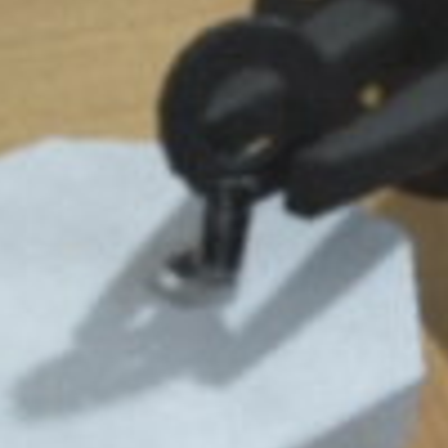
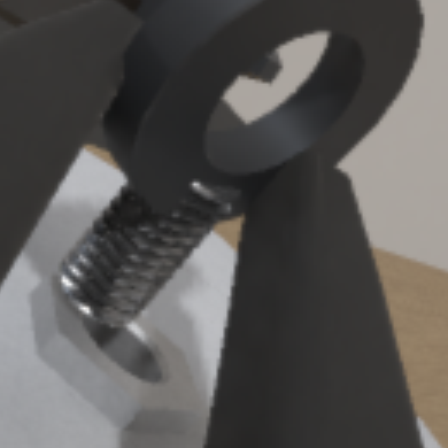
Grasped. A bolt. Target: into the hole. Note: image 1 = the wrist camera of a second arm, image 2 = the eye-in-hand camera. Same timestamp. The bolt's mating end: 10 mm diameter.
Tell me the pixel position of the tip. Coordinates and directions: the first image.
[218, 266]

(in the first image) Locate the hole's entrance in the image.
[195, 264]

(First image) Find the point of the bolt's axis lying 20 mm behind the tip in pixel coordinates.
[235, 167]

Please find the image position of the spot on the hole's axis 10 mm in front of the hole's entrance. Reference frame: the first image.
[196, 220]

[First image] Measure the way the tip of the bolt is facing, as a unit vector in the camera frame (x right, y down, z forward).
[-0.12, 0.79, 0.61]

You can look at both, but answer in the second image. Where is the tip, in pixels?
[95, 293]

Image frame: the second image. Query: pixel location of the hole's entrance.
[125, 342]

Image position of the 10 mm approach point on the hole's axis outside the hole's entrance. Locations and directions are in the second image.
[185, 276]

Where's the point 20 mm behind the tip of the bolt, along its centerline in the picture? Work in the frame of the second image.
[208, 159]

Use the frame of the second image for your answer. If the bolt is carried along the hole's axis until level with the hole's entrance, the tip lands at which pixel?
[84, 306]

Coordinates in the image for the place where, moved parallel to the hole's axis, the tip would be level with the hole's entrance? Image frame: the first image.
[217, 274]

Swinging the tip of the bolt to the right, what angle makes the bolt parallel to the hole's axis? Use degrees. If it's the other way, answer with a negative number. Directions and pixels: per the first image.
7.1

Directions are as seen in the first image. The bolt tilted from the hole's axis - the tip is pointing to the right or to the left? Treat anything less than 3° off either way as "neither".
left

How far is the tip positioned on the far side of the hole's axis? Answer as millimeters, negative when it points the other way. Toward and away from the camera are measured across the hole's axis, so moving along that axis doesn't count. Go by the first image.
-3.5

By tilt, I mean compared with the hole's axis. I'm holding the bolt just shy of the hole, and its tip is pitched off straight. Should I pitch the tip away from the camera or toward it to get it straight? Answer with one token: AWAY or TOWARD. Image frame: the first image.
AWAY

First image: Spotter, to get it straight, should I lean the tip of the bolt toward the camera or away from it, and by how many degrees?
Away from the camera, 7.1°
